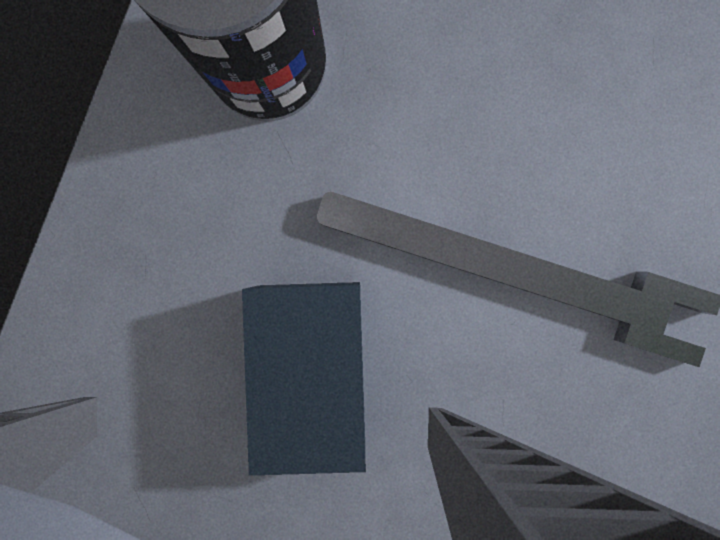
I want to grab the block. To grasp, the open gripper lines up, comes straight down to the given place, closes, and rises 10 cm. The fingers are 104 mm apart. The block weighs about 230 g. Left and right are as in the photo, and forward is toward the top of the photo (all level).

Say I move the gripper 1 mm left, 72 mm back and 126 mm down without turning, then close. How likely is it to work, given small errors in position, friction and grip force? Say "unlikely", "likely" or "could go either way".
could go either way

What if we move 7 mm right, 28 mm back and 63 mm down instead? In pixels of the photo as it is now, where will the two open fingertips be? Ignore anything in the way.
(195, 431) and (424, 438)

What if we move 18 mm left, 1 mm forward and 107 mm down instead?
(178, 348) and (366, 354)

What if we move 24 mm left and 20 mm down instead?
(62, 396) and (351, 405)

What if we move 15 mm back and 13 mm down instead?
(119, 447) and (422, 456)
